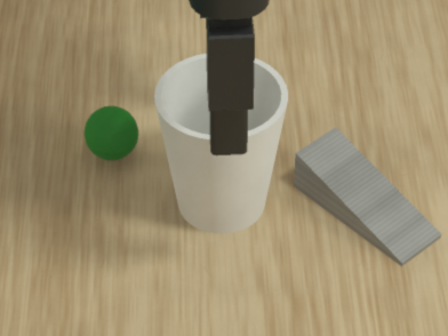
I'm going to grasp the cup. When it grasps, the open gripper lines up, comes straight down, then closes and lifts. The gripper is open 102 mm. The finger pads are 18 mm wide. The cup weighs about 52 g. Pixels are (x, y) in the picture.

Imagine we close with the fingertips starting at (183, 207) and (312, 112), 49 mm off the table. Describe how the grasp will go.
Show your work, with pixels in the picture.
Way in: clear.
The fingers overlap it by 32 mm from their tips.
Width at the pads: 63 mm
Once gripped, the pads press on it about 20° from head-on.
Weight: about 52 g
Center of mass: (221, 153), 23 mm horizontally from the middle of where it's gripped
The pads can hold that.
Answer: It's held firmly, and lifts cleanly.
